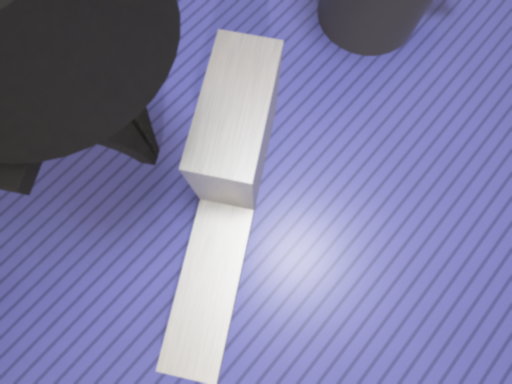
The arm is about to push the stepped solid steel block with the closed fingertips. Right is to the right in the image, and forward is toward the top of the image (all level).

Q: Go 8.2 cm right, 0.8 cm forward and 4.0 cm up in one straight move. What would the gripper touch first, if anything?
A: The stepped solid steel block
